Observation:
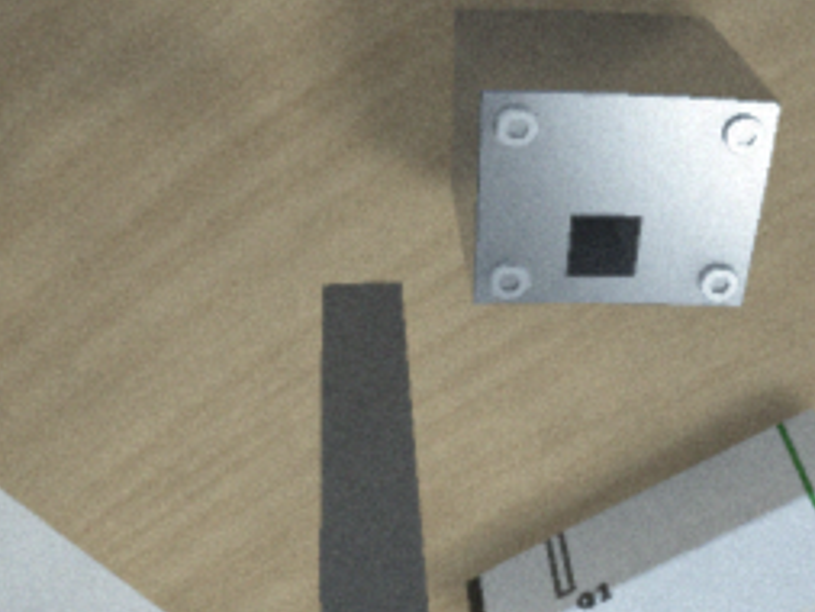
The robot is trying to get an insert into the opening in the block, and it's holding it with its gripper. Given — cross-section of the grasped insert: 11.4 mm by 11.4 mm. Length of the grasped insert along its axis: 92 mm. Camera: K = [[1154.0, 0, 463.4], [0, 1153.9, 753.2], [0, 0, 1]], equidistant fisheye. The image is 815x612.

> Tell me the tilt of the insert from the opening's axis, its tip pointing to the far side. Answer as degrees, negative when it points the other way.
-2
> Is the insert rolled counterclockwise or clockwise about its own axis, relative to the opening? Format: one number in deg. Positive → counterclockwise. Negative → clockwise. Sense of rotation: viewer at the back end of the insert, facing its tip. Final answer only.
0
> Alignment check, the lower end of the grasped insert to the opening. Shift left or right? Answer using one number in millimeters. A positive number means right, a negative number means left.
+38.2
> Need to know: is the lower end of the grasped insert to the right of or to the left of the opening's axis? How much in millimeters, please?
left, 38.2 mm
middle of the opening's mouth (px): x=603, y=245
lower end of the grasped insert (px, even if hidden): x=363, y=313
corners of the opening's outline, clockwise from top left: x=570, y=214, x=642, y=215, x=635, y=276, x=565, y=276
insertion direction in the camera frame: [-0.09, -0.80, 0.59]
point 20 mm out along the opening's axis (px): x=628, y=309
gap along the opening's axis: 16.9 mm
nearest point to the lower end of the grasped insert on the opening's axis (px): x=624, y=298
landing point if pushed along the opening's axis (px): x=361, y=259
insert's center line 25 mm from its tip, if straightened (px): x=367, y=411
